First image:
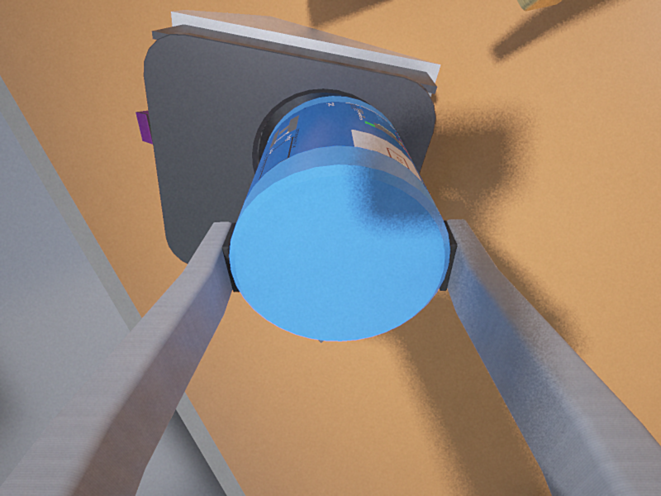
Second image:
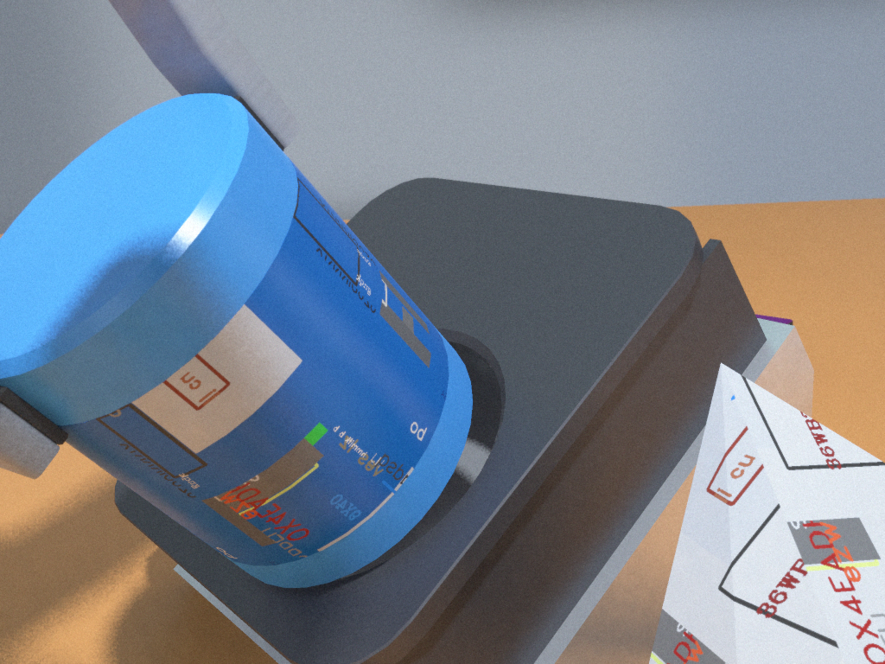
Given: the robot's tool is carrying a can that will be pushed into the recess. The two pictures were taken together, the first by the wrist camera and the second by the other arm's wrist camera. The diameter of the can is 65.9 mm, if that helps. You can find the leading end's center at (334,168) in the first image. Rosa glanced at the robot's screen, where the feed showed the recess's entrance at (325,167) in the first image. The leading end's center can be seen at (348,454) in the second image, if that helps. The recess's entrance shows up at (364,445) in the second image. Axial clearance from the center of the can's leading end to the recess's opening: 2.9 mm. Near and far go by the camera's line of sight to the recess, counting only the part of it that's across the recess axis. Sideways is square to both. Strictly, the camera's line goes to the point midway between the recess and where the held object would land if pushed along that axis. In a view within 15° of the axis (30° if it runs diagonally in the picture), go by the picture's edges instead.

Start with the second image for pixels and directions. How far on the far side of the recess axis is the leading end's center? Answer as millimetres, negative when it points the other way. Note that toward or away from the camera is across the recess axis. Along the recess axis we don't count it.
-2.6
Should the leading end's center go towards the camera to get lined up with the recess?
No
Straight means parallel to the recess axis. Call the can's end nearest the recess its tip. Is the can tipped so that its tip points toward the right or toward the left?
Its tip points toward the right.
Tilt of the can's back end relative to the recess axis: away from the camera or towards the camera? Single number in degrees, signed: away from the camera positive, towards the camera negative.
-3
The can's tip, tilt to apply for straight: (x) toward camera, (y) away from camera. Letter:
x
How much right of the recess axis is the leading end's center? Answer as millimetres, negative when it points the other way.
-3.9
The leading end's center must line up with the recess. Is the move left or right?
Right
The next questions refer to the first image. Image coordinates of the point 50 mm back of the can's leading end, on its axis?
(337,223)
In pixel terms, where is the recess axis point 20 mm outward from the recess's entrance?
(321,185)
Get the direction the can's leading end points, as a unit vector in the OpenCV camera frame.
[-0.01, -0.58, 0.82]
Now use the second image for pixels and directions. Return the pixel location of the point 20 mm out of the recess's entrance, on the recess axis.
(315,388)
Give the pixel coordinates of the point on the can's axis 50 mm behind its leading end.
(198,316)
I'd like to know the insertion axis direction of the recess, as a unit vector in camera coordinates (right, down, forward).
[0.49, 0.67, 0.56]
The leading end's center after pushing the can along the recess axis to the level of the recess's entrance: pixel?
(355,462)
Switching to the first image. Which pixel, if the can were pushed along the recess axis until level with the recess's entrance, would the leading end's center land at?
(334,165)
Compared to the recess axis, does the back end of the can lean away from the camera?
No
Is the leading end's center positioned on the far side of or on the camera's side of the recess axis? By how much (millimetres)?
Camera's side, 1.7 mm
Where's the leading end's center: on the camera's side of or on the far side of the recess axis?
Camera's side
